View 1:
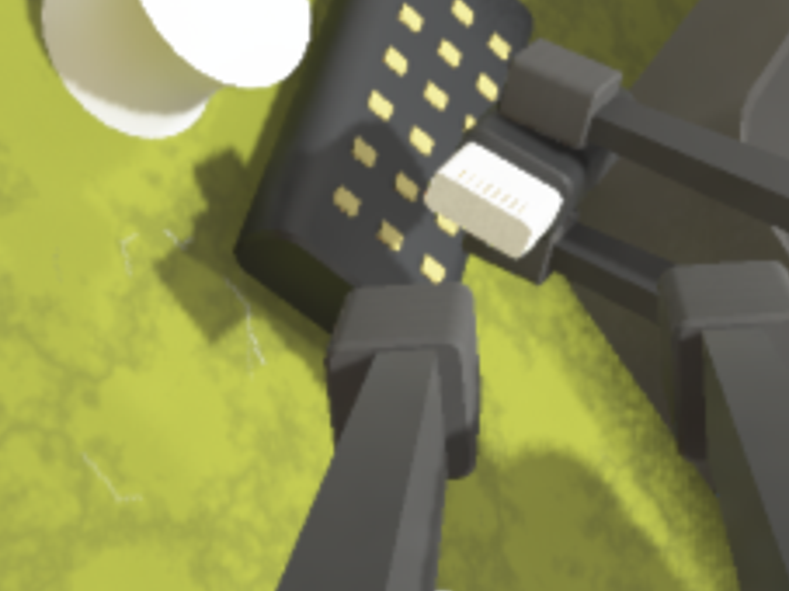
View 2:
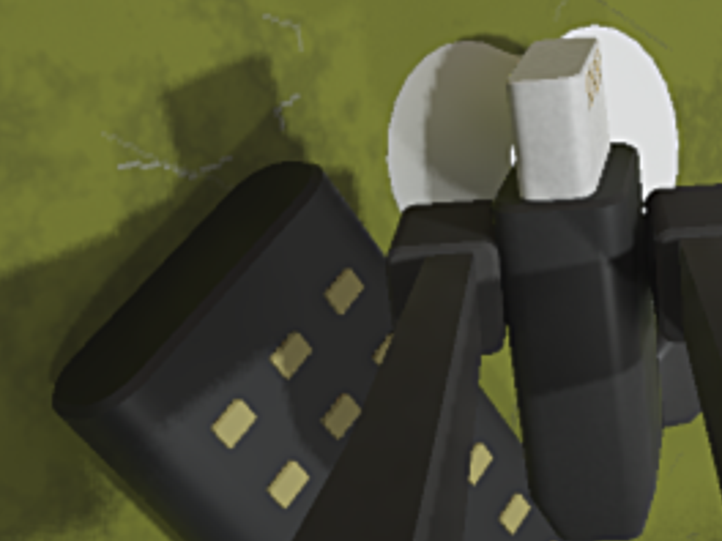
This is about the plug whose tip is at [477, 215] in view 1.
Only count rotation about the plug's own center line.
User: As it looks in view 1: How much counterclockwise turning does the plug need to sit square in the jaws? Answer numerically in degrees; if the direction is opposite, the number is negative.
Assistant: 9
